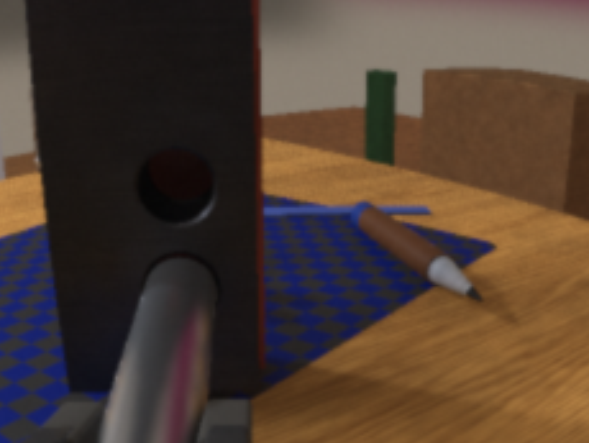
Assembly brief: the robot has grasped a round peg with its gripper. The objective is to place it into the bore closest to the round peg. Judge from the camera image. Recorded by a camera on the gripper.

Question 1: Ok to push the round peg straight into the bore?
Yes. It's lined up and straight, so push it straight in.
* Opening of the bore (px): (181, 289)
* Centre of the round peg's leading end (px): (180, 291)
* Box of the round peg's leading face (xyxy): [145, 258, 216, 323]
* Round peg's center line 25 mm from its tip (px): (173, 326)
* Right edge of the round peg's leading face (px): (215, 298)
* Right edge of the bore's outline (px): (217, 296)
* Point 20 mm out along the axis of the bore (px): (175, 316)
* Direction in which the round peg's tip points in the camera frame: [0.00, -0.48, 0.88]
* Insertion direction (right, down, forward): [0.01, -0.48, 0.88]
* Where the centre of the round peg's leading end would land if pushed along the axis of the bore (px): (181, 289)
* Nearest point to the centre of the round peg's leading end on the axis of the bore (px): (180, 290)
